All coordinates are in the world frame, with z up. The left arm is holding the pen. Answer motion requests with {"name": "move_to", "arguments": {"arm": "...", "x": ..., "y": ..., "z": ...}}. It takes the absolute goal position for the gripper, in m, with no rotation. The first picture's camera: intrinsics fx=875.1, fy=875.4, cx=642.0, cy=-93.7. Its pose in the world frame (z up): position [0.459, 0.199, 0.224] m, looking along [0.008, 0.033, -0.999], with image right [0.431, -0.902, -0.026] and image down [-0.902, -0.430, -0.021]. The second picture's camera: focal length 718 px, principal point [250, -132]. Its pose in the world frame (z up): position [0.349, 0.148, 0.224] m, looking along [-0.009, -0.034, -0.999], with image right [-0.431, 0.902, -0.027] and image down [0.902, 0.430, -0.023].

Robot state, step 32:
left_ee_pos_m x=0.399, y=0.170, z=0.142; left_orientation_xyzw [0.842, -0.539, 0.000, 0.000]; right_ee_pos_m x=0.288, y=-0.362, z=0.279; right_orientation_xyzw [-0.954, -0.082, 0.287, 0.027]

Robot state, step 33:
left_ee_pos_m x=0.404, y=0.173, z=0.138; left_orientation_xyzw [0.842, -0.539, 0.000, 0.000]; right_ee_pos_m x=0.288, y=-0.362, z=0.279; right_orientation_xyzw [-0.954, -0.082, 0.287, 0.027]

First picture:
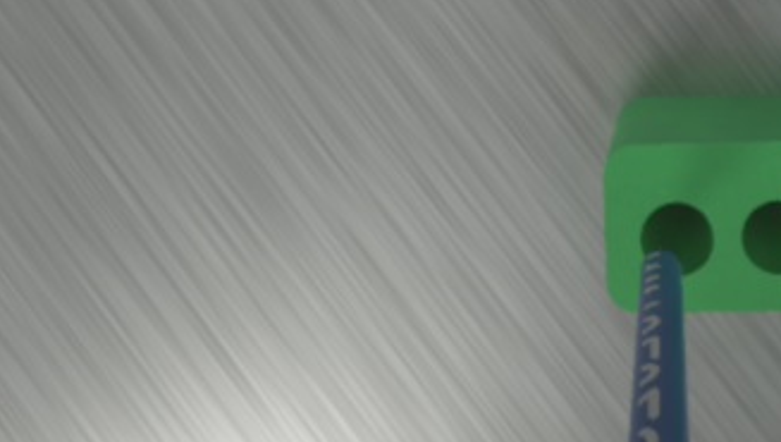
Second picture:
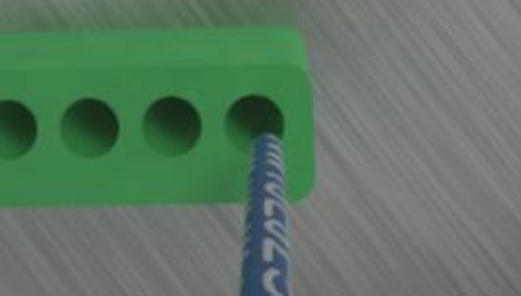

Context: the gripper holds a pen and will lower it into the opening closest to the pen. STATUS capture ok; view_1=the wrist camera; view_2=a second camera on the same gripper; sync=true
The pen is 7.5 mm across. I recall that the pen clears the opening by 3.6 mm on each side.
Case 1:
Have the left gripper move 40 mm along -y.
{"name": "move_to", "arguments": {"arm": "left", "x": 0.404, "y": 0.133, "z": 0.138}}
